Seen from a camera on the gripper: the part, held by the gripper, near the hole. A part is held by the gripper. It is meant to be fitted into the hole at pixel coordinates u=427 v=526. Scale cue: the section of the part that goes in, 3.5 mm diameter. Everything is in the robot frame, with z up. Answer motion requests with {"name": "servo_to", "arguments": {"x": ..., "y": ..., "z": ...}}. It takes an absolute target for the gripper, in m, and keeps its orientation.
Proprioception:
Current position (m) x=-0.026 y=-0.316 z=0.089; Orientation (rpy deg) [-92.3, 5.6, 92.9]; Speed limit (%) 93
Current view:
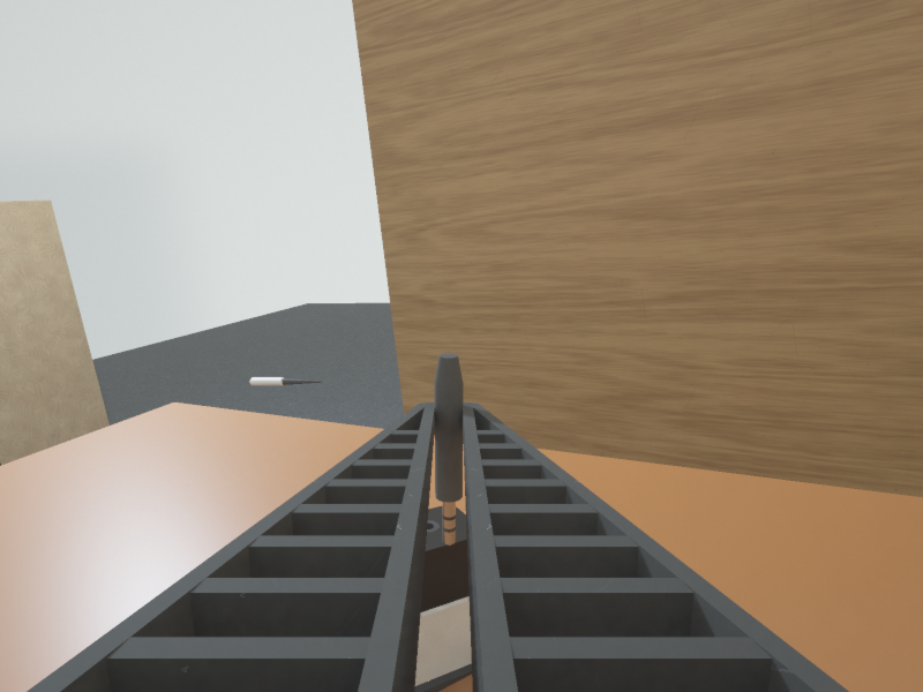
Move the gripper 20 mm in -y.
{"name": "servo_to", "arguments": {"x": -0.026, "y": -0.336, "z": 0.089}}
